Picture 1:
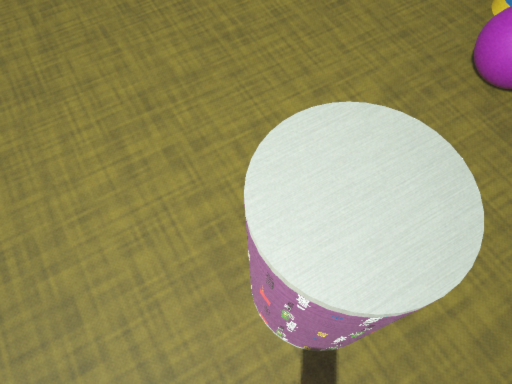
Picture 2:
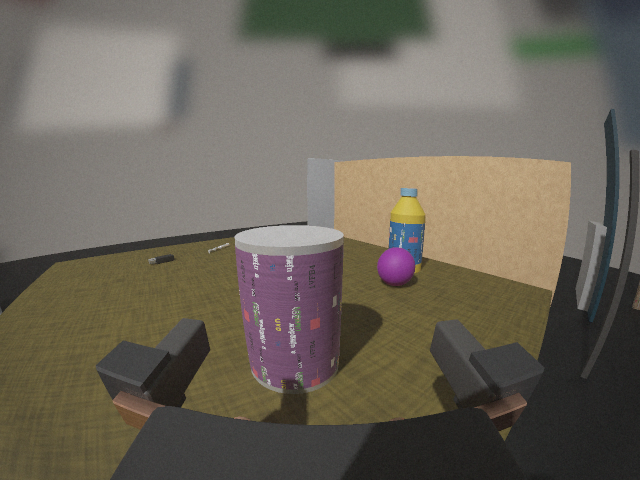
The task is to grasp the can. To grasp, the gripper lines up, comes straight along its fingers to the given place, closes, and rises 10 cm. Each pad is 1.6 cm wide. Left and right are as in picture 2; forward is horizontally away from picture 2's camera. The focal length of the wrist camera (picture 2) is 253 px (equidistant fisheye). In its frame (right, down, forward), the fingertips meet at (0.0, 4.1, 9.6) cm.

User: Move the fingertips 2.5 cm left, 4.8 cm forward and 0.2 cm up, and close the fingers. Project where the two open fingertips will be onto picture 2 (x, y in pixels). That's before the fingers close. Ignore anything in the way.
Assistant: (201, 286) and (360, 290)

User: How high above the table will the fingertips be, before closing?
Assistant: 8.4 cm

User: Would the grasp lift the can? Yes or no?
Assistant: No

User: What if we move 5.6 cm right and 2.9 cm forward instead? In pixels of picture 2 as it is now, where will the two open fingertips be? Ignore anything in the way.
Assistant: (336, 310) and (493, 299)

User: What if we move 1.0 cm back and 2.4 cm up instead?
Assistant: (186, 296) and (454, 297)

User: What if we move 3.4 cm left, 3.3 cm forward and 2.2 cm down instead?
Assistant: (185, 330) and (344, 340)

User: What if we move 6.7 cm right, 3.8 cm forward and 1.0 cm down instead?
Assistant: (354, 317) and (494, 306)

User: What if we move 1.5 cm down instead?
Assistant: (214, 362) and (425, 363)

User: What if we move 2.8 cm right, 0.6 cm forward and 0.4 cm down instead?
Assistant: (274, 340) and (474, 330)

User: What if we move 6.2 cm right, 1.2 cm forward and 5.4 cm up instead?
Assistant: (357, 202) and (535, 212)

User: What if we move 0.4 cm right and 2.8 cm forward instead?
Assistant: (236, 307) and (419, 307)
